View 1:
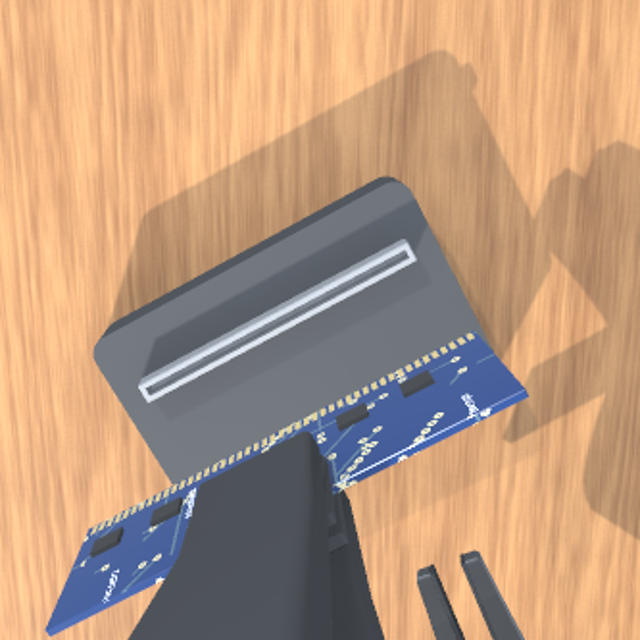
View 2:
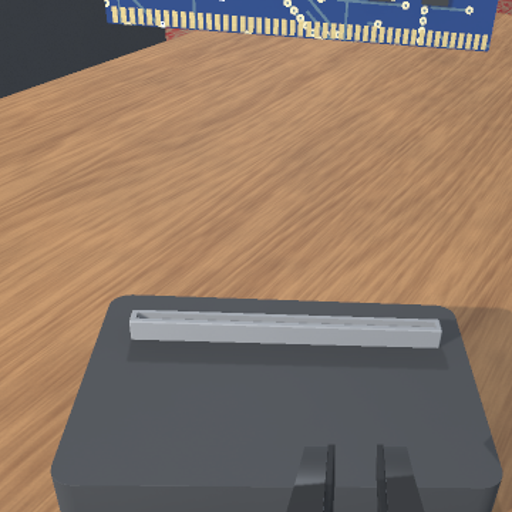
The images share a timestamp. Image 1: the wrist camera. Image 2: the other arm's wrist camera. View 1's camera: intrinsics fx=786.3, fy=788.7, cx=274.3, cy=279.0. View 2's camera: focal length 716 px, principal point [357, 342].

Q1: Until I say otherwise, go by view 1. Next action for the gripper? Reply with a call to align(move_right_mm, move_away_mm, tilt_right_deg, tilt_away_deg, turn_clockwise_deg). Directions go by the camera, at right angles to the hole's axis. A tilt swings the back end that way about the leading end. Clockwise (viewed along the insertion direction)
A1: align(-0.6, 0.3, 0, 0, 0)
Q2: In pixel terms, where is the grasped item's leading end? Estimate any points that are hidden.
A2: [277, 435]
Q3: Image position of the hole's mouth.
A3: [274, 324]
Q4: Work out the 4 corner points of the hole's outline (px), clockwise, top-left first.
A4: [147, 387], [402, 251], [406, 259], [152, 394]
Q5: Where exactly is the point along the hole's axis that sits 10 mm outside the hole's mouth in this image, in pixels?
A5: [274, 333]
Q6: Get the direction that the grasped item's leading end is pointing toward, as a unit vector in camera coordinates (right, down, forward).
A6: [0.00, -0.22, 0.98]
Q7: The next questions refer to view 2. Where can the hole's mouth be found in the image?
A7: [289, 320]
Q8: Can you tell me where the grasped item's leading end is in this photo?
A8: [303, 37]
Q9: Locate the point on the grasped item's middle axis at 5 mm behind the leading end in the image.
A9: [304, 15]
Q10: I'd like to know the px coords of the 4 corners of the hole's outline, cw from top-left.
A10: [141, 312], [431, 321], [433, 327], [139, 318]
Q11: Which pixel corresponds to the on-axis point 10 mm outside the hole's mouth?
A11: [290, 294]
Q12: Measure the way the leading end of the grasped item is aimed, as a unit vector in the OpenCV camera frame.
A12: [-0.09, 0.79, 0.60]
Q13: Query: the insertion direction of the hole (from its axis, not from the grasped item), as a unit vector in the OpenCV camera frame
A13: [-0.09, 0.79, 0.60]
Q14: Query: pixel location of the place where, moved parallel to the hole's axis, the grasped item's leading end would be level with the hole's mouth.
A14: [291, 320]
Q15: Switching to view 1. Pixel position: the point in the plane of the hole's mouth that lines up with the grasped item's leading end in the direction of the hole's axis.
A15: [276, 323]
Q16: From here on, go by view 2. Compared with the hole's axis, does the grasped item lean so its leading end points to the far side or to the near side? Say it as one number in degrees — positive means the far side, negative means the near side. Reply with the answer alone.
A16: 0
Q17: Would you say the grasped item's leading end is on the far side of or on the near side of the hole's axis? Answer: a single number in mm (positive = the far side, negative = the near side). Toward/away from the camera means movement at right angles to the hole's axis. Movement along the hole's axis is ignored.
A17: 0
